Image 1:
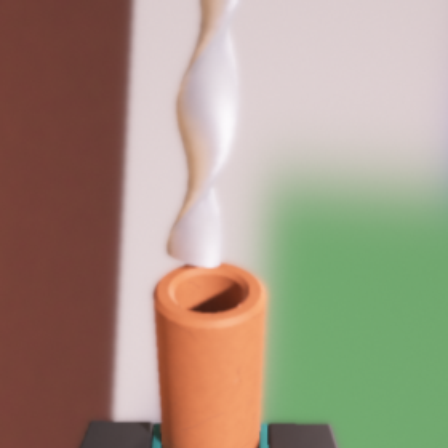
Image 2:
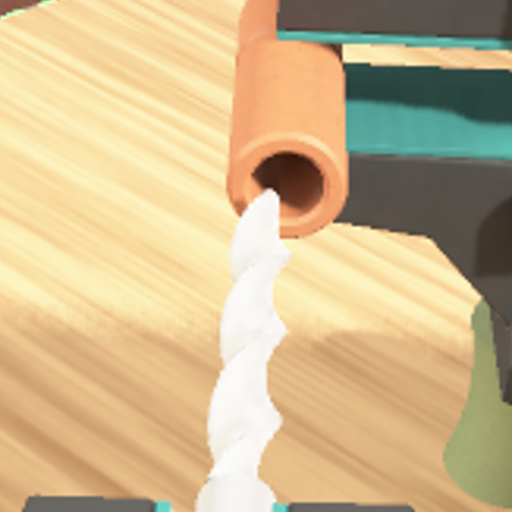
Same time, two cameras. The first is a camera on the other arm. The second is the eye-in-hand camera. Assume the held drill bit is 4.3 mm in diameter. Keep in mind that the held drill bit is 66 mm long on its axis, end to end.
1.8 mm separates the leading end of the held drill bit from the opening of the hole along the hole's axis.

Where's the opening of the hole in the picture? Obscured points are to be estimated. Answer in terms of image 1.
(209, 289)
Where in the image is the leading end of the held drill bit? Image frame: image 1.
(193, 258)
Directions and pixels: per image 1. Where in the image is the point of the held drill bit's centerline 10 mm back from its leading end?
(204, 132)
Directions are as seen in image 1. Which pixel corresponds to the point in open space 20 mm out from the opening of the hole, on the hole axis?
(207, 14)
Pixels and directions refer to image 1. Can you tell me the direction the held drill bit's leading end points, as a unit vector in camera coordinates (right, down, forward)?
[-0.13, 0.73, 0.67]
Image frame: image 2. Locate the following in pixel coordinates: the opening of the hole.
(286, 189)
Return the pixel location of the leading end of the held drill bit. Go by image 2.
(264, 216)
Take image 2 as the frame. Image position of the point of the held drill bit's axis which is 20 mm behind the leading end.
(251, 353)
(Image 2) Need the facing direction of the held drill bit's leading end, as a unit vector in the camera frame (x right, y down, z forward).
[0.01, -0.56, 0.83]
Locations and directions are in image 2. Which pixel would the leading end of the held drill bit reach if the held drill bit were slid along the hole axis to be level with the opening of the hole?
(265, 203)
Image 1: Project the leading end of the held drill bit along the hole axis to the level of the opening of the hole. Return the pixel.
(193, 277)
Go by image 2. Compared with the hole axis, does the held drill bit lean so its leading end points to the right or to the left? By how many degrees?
1° right
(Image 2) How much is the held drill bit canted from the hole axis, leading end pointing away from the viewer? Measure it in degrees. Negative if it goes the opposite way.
6
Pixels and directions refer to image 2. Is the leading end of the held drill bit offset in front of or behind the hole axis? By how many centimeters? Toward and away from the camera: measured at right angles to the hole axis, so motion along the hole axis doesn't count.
0.13 cm behind
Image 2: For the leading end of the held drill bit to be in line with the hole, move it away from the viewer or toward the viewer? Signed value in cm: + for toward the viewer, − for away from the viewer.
0.13
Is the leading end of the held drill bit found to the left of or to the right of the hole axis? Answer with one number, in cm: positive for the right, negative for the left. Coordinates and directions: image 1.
-0.12
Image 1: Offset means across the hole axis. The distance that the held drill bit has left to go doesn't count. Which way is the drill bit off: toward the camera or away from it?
Away from the camera, 1.6 mm.
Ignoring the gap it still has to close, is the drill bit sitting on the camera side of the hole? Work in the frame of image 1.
No
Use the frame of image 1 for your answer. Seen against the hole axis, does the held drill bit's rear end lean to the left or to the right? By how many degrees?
6° right
